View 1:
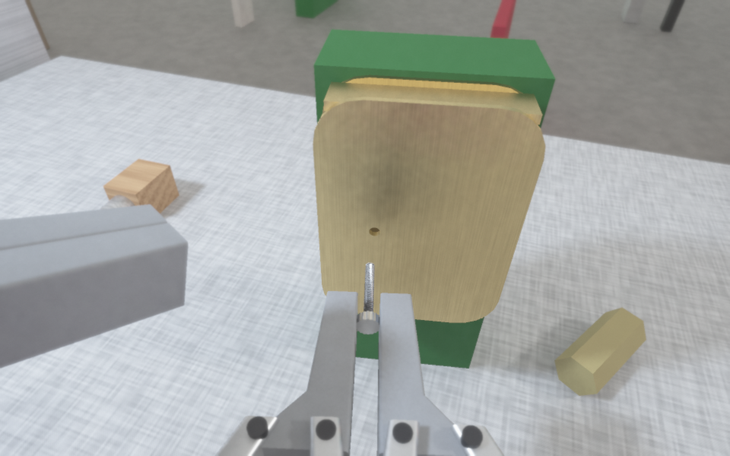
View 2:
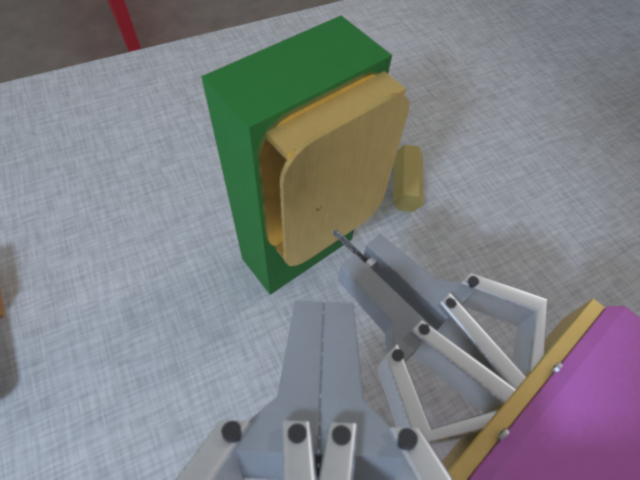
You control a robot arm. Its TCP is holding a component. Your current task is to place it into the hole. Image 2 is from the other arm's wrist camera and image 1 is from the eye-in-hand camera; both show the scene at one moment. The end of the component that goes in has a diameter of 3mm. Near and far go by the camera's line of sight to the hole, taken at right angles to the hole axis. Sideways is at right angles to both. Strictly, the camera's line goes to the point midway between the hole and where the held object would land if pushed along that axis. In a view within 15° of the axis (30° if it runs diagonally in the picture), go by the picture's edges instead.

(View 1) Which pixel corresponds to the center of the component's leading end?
[370, 265]

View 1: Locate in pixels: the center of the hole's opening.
[374, 231]

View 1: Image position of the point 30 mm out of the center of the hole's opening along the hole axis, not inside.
[365, 299]

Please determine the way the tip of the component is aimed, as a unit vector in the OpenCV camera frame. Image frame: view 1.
[0.03, -0.65, 0.76]

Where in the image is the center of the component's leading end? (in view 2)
[334, 231]

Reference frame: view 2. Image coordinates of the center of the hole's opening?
[319, 208]

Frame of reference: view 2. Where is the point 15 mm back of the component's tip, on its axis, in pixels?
[356, 252]

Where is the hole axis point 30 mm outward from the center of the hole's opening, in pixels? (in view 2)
[361, 254]

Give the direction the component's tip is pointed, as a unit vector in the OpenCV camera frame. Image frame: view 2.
[-0.67, -0.65, 0.35]

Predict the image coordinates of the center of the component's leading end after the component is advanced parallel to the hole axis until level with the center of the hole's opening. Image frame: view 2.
[318, 213]

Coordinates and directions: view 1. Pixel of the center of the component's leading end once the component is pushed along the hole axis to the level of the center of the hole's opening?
[373, 241]

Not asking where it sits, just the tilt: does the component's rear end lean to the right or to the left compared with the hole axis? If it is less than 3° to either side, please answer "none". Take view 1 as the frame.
Right

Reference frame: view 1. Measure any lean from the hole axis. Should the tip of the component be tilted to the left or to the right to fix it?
The tip should be tilted to the right.

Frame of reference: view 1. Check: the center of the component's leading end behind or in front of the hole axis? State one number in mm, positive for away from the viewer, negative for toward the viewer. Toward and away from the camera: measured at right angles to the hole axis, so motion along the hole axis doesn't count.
4.4

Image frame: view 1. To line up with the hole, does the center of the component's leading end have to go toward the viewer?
Yes
